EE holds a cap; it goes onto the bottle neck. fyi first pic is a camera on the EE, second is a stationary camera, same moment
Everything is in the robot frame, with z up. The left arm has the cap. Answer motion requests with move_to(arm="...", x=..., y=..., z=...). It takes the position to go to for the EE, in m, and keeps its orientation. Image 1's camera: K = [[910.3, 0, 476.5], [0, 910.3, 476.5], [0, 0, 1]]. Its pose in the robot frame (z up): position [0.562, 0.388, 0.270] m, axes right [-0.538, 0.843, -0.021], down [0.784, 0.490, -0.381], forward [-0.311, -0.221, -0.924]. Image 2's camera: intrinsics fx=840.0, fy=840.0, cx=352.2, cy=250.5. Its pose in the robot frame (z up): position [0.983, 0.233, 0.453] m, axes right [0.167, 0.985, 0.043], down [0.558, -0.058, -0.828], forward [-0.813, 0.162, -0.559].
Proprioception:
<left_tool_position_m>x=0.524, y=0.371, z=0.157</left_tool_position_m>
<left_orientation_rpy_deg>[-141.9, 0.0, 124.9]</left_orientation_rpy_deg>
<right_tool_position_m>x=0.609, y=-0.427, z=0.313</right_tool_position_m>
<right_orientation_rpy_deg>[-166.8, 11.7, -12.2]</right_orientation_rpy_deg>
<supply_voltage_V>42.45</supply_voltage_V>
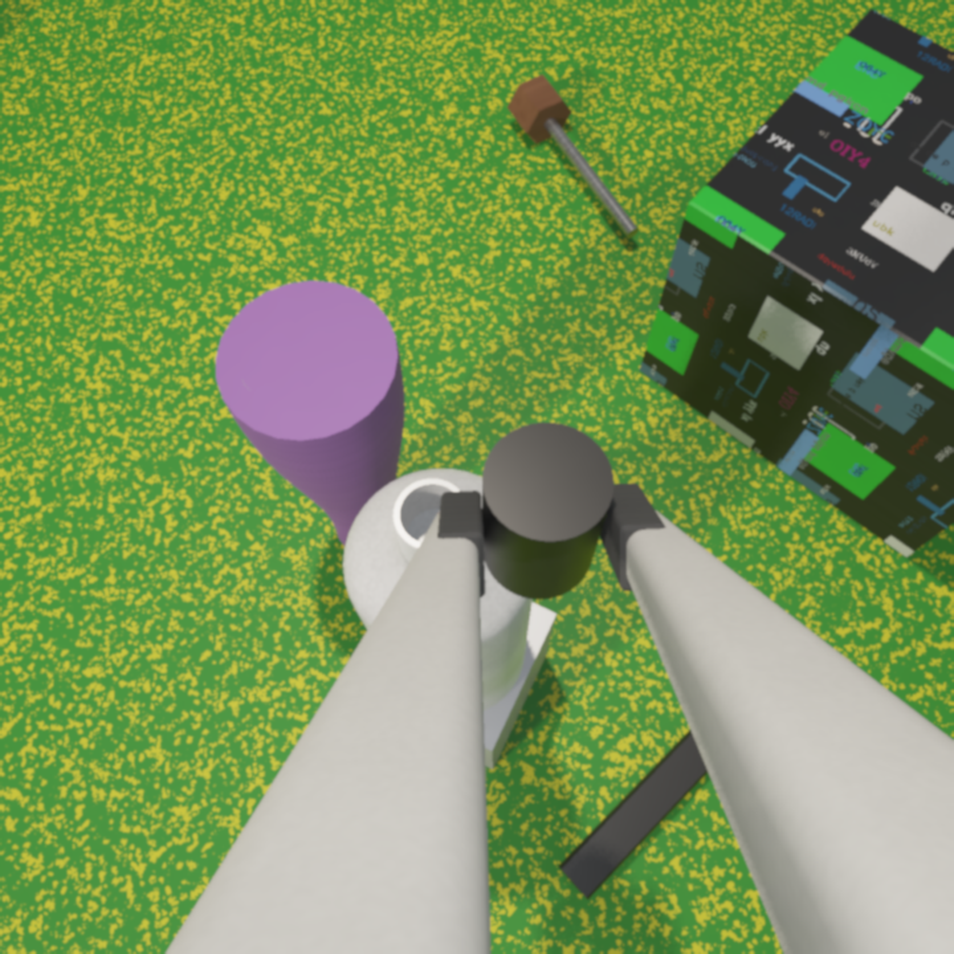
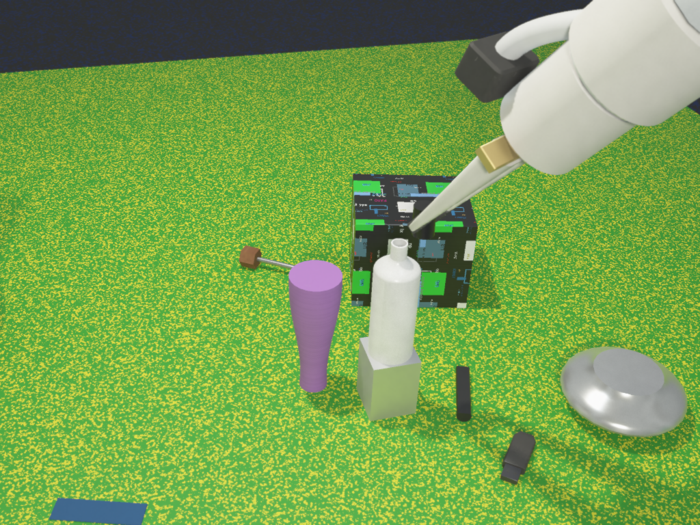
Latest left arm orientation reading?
[-141.9, 0.0, 124.9]
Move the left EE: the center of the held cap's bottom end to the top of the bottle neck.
move_to(arm="left", x=0.527, y=0.355, z=0.153)
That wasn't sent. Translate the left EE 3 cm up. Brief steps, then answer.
Now at x=0.524, y=0.371, z=0.157
Move by x=0.000, y=0.000, z=0.030
x: 0.524 + 0.000 = 0.524
y: 0.371 + 0.000 = 0.371
z: 0.157 + 0.030 = 0.187
=> move_to(arm="left", x=0.524, y=0.371, z=0.187)
